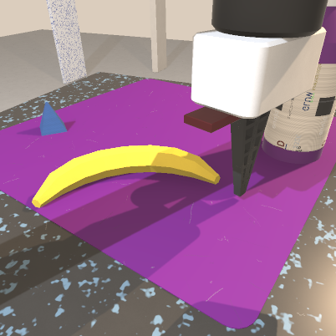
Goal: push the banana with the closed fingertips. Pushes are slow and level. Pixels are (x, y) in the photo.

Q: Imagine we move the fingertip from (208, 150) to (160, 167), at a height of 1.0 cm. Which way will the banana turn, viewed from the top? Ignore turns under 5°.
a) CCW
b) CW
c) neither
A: b
